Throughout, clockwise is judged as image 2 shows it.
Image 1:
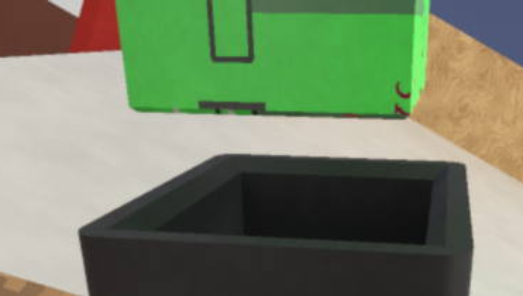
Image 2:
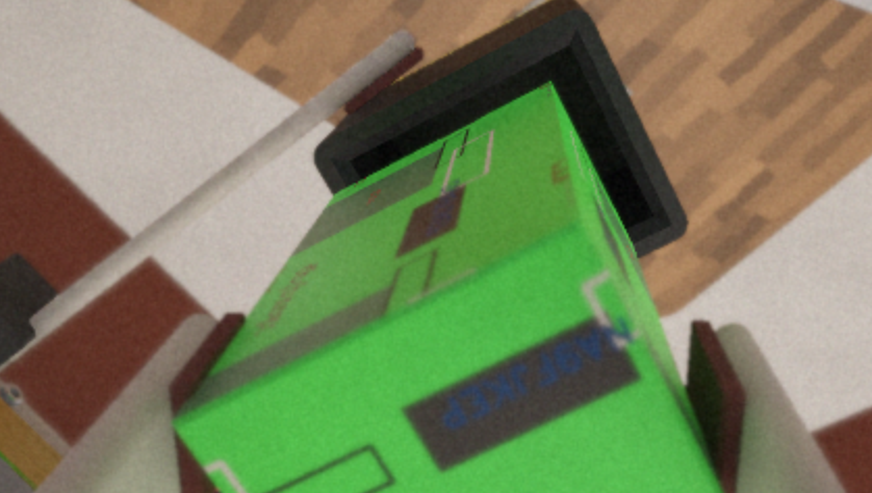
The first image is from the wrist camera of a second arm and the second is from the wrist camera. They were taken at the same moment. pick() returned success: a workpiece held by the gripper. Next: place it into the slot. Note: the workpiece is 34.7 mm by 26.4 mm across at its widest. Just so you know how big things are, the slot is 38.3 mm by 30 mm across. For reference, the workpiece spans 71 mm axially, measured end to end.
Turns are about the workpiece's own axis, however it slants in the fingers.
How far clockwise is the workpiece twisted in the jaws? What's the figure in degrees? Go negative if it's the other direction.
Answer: -29
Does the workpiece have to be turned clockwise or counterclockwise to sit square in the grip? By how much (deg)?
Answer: clockwise, 29°
